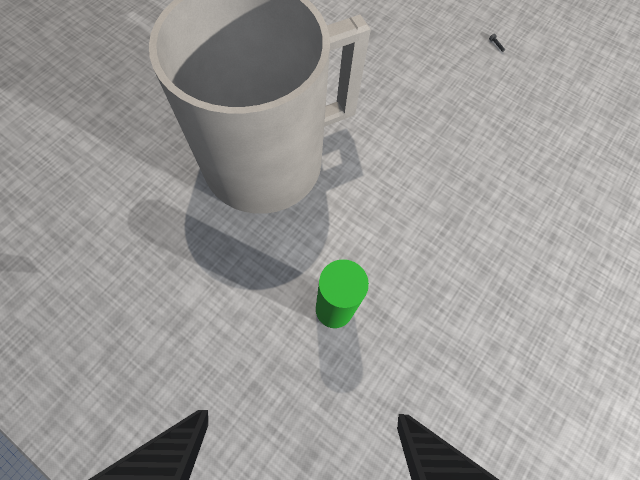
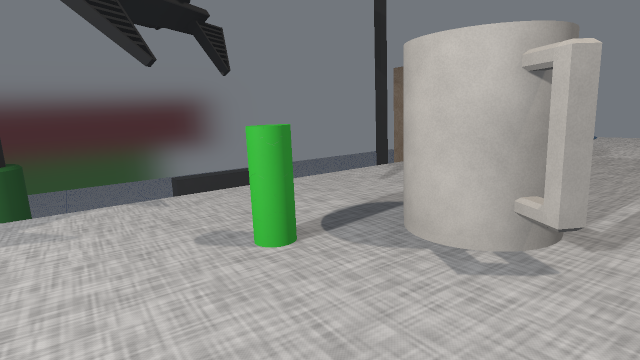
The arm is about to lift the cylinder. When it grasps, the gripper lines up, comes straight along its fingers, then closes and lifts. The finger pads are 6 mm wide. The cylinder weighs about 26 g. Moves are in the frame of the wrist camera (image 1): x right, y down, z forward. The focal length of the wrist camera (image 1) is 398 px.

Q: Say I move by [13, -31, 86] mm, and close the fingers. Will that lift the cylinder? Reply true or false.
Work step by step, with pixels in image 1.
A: Open fingertips: [274, 293] and [390, 296]
Their height above the table: 30 mm
Way in: clear.
The fingers overlap it by 29 mm from their tips.
Width at the pads: 23 mm
Once gripped, the pads press on it head-on.
Weight: about 26 g
Center of mass: [338, 297]
The pads can hold that.
Answer: true

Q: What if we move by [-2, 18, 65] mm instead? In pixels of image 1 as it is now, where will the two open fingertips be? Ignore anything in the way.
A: [239, 394] and [368, 397]

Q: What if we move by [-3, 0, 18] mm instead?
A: [214, 397] and [382, 400]

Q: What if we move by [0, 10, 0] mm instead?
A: [208, 446] and [397, 450]
